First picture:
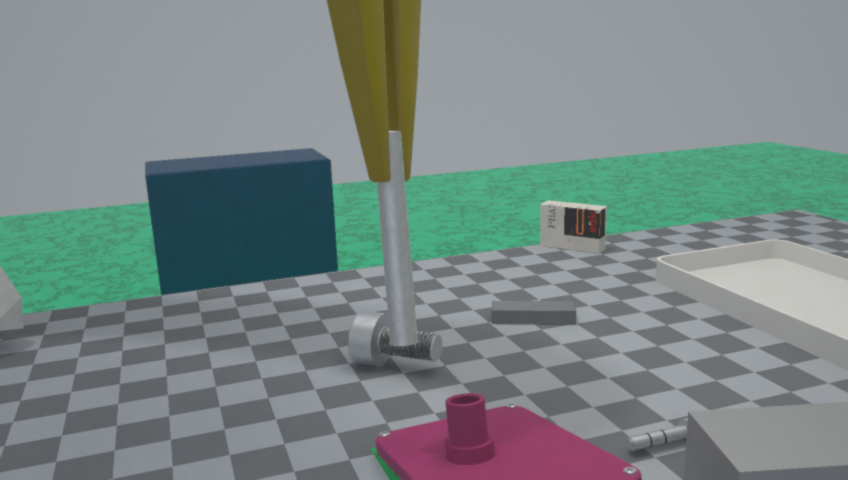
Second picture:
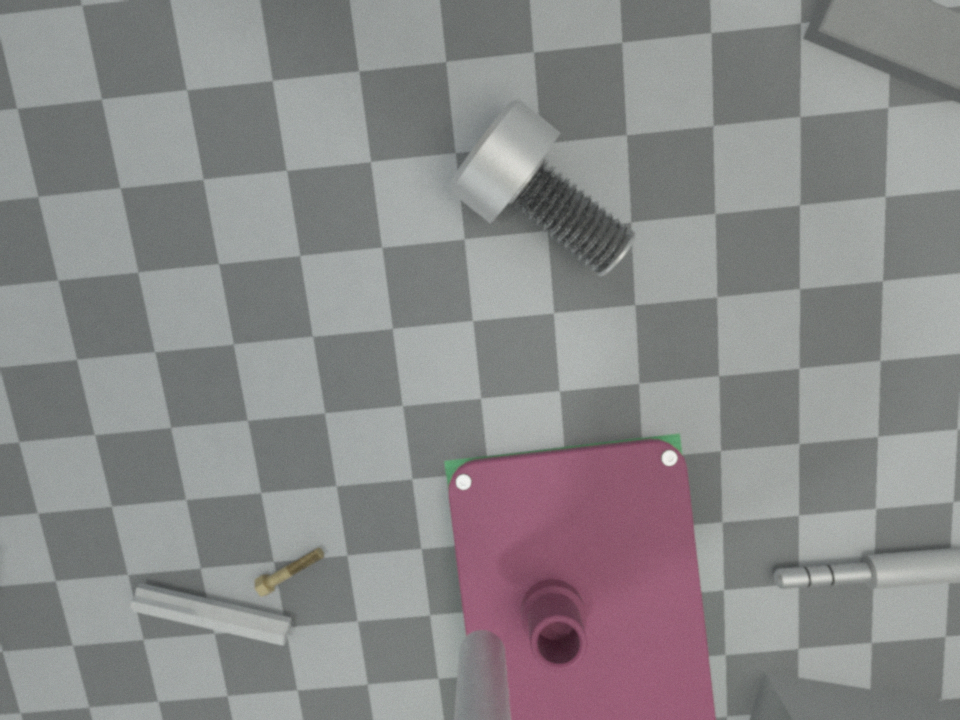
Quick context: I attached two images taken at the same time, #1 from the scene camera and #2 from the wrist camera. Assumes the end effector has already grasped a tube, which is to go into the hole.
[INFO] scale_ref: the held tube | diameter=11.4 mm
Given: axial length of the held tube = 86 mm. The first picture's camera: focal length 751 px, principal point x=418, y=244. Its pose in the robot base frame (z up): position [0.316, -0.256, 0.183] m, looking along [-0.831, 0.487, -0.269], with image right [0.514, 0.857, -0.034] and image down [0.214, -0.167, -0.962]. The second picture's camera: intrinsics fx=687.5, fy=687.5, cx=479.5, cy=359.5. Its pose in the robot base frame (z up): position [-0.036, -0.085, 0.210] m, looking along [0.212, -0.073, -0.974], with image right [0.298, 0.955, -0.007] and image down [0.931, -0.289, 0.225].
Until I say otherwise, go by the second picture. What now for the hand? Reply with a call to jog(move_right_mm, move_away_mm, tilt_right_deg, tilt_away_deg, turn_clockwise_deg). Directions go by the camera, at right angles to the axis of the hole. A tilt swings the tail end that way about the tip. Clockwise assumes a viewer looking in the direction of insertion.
jog(20.3, 10.1, -2, 2, 0)
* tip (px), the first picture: x=404, y=343
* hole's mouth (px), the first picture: x=464, y=398
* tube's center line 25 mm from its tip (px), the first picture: x=399, y=282
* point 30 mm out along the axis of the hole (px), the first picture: x=457, y=326
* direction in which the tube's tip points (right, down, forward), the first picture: [0.08, 1.00, 0.05]
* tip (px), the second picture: x=482, y=652
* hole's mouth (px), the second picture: x=558, y=644
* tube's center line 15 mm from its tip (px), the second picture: x=482, y=681
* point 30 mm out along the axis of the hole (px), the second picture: x=569, y=700
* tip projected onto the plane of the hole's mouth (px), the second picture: x=484, y=612
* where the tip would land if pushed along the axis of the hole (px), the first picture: x=410, y=401
